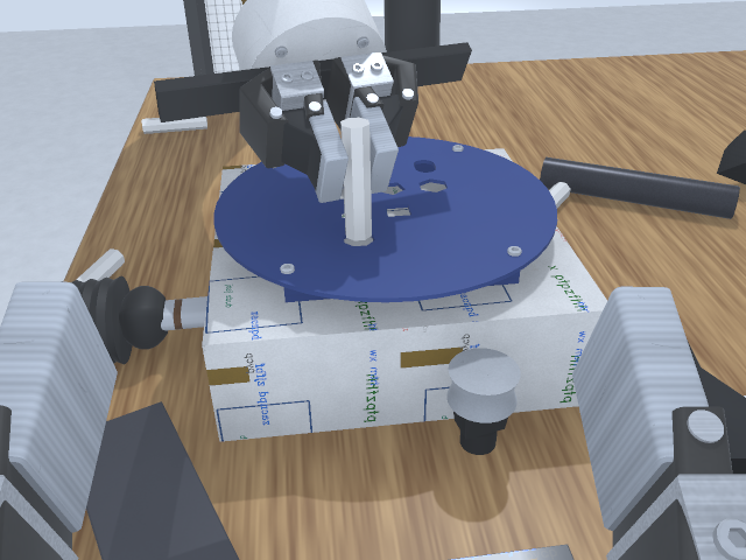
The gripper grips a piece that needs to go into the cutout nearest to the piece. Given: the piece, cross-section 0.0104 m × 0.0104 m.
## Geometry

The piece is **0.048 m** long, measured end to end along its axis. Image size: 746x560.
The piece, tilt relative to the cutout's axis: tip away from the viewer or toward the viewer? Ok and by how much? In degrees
0 degrees
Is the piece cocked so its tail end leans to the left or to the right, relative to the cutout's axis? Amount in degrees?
0 degrees
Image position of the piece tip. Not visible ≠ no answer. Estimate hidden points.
[358, 234]
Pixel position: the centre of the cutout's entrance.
[358, 238]
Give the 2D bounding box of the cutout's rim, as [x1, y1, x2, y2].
[343, 230, 373, 245]
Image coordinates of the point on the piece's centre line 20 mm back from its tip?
[357, 189]
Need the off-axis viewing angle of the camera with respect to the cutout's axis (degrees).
60
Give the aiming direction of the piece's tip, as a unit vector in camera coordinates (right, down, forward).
[0.02, 0.83, 0.55]
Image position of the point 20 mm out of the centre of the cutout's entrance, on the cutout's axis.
[357, 194]
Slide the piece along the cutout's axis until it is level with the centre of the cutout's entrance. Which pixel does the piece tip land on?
[358, 238]
